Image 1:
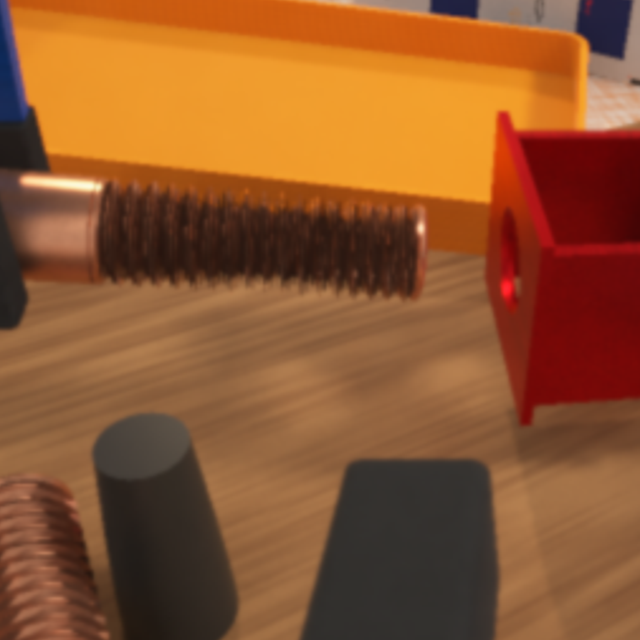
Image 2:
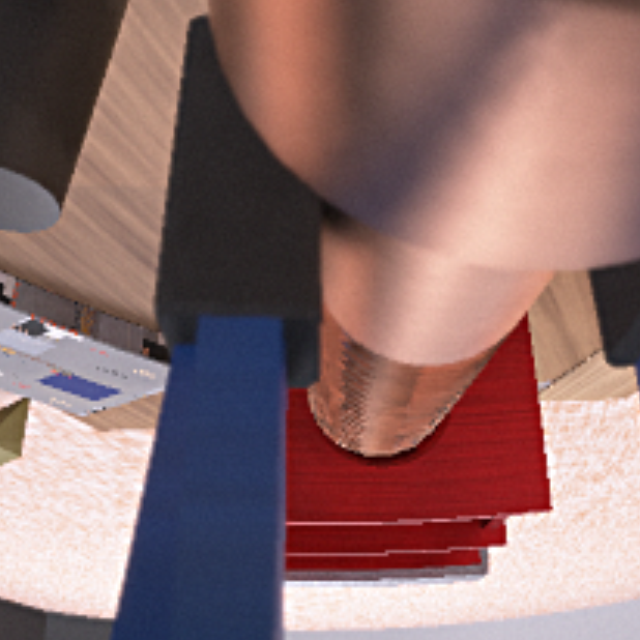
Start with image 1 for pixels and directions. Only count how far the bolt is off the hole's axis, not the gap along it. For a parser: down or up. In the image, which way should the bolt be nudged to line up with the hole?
down
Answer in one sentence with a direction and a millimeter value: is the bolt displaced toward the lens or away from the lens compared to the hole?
It is displaced 4.5 mm toward the lens.
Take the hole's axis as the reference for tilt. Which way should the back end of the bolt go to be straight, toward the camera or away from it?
Away from the camera, by 3°.
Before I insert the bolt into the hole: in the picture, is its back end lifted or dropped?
Lifted
